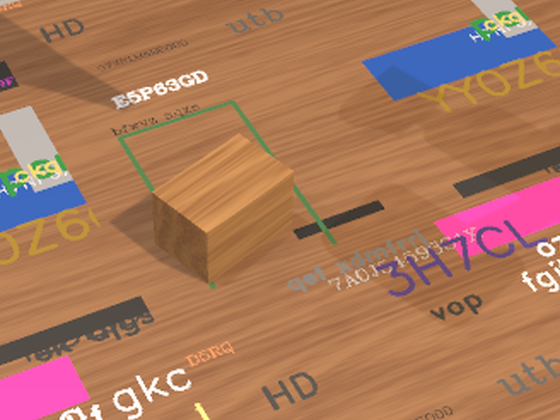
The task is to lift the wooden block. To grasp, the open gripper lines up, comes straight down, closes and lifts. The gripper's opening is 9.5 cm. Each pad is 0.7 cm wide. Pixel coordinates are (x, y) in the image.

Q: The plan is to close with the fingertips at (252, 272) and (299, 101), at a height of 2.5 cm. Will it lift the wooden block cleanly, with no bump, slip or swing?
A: No.
